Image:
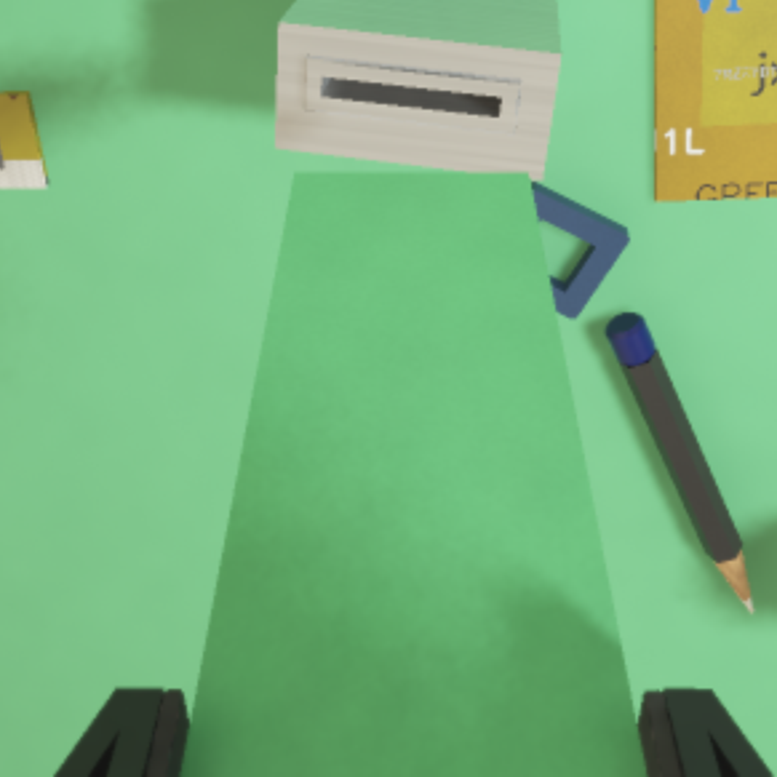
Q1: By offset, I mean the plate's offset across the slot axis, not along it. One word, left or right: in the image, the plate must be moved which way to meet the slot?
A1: left
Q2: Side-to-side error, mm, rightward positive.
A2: 3.6 mm
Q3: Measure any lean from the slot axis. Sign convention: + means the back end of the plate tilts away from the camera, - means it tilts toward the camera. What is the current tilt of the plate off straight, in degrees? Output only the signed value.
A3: +4.5
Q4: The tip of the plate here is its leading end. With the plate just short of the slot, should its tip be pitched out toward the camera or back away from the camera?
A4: Back away from the camera
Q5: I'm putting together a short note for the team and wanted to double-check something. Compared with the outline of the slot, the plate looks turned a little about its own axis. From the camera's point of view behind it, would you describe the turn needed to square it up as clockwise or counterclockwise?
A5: Clockwise
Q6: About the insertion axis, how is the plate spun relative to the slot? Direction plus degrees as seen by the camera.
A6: CCW 4.6°
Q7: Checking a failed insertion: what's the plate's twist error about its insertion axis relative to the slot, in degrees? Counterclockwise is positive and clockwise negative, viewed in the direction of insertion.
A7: 4.6°
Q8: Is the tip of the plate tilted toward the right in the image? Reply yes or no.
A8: no
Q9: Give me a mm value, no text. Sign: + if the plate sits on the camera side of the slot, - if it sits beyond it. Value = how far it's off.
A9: 4.7
